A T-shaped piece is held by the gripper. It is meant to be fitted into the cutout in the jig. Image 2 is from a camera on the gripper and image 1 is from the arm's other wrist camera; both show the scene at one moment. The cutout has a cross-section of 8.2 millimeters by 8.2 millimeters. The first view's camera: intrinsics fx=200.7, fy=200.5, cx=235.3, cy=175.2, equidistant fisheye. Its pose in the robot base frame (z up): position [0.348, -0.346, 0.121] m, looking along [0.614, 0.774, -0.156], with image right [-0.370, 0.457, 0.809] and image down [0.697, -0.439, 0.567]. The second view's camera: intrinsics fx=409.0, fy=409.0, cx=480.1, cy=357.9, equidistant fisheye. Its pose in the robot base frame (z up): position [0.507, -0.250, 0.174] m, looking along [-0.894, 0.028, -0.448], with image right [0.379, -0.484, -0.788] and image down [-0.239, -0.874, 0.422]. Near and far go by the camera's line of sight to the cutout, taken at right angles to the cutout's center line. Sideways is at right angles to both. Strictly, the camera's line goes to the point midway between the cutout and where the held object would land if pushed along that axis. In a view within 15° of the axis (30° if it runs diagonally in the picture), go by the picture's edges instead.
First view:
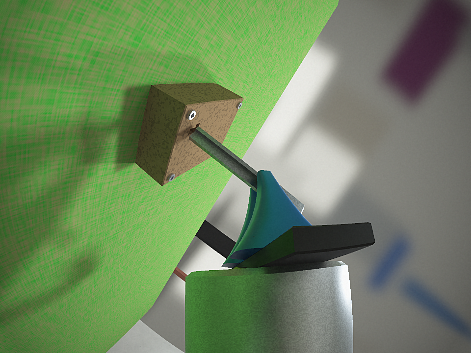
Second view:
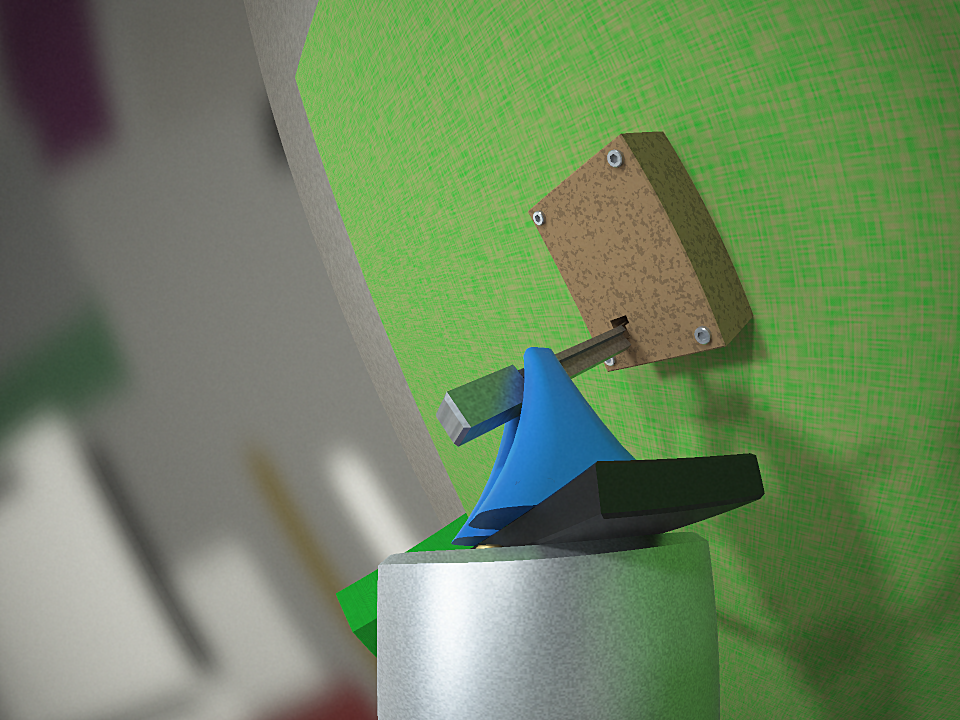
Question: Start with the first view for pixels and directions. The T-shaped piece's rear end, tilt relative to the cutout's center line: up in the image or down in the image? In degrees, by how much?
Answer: 4 deg down

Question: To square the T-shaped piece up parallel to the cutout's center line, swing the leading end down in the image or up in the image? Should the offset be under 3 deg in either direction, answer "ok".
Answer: down

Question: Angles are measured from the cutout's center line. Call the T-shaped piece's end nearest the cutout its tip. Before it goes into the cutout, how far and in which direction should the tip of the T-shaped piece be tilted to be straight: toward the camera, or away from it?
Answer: 10° away from the camera

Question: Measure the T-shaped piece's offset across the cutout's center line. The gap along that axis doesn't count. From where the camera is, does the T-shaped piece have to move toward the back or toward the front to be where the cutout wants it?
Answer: back

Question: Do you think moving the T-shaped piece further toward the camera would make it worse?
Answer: Yes

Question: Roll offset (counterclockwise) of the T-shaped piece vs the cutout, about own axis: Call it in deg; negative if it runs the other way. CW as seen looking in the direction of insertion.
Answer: 26

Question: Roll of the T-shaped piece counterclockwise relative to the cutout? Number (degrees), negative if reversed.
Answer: 26

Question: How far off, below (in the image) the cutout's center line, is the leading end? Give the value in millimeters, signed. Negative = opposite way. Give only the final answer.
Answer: 2
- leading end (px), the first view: [193, 133]
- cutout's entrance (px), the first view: [193, 130]
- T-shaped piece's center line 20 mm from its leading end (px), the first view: [221, 155]
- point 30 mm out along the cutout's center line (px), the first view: [236, 159]
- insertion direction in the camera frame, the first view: [-0.81, -0.57, 0.16]
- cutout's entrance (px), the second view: [622, 328]
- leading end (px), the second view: [622, 339]
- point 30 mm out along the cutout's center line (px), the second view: [565, 365]
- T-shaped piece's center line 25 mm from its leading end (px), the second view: [579, 360]
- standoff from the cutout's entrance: 2 mm
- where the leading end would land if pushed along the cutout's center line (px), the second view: [626, 336]
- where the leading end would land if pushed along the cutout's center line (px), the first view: [190, 131]
